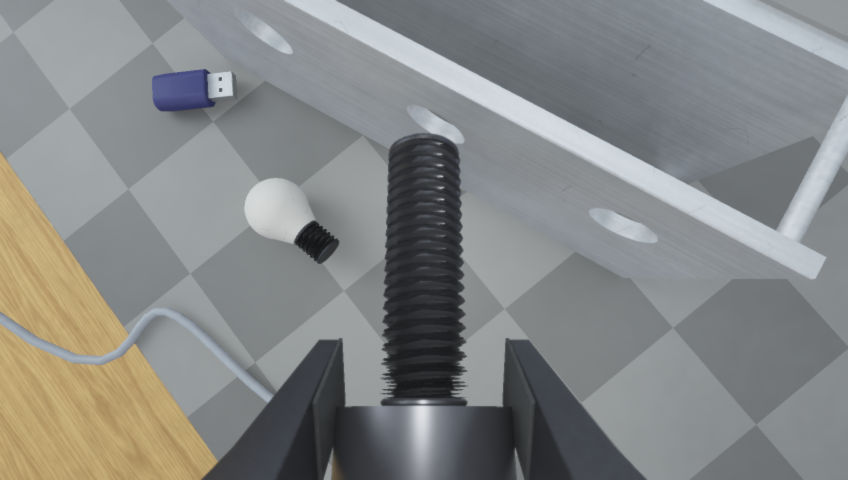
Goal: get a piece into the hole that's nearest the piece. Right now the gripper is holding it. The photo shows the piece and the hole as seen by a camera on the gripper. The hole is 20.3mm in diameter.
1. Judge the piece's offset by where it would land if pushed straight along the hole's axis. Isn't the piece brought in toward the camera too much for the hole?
Yes
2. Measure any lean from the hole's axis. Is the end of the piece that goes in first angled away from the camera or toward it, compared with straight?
away
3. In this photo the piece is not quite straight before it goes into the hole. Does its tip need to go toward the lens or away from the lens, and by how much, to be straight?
Toward the lens, 24°
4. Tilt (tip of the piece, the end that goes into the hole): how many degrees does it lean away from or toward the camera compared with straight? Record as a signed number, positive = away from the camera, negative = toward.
24°
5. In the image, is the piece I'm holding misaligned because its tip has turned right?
No
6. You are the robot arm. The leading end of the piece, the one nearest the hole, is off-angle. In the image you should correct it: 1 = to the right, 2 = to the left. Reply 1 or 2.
1
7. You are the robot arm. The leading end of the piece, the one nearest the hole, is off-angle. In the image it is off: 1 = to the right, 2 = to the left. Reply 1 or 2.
2
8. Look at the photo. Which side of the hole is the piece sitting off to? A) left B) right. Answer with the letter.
B
